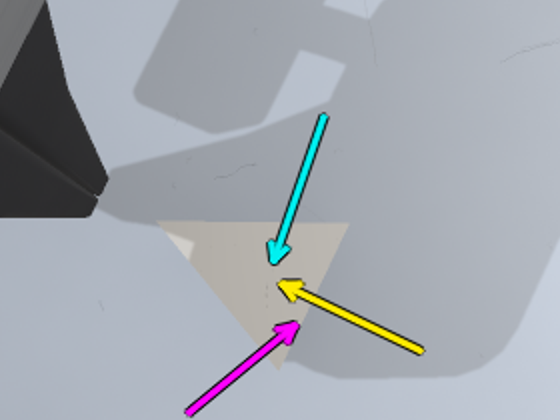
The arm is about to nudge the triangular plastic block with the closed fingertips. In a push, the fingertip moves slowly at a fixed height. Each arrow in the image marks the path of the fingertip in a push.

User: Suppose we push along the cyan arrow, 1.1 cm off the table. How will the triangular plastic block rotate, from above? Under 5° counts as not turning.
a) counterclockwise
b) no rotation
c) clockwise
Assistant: c
